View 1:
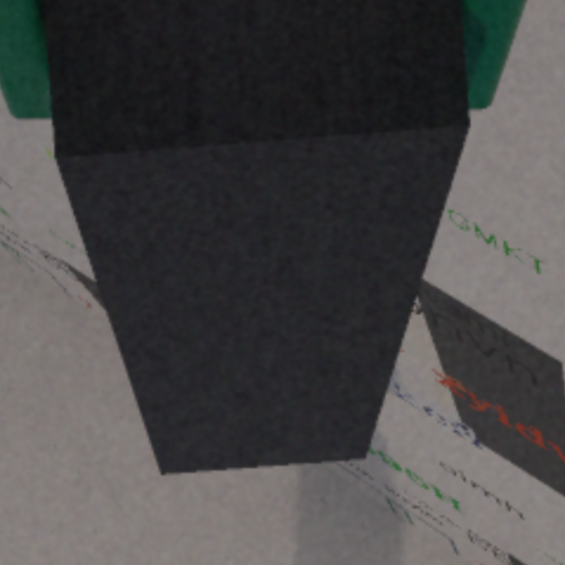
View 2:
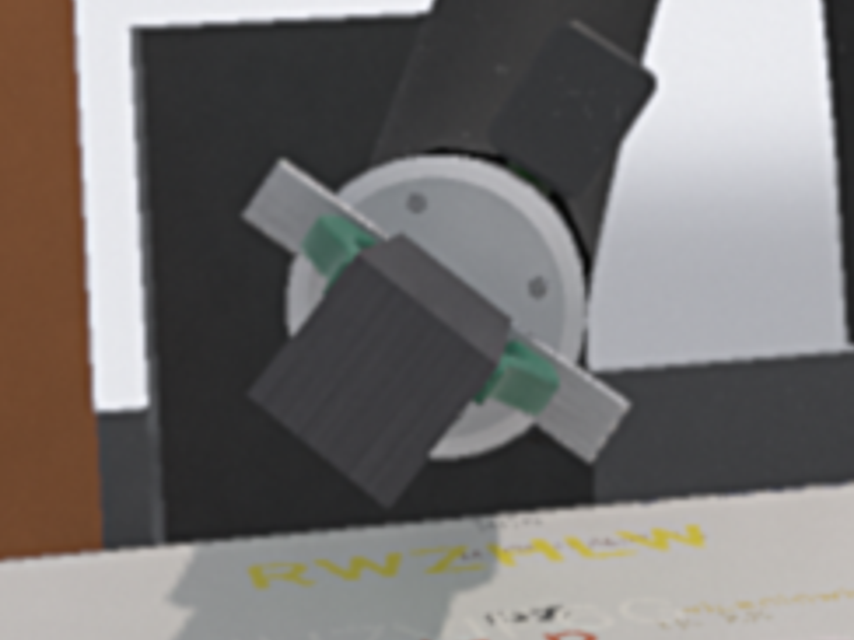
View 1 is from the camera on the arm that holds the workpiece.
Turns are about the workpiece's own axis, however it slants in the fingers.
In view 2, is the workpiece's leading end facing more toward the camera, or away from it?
toward
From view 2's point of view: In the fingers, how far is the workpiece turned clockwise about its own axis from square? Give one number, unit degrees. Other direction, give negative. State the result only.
3
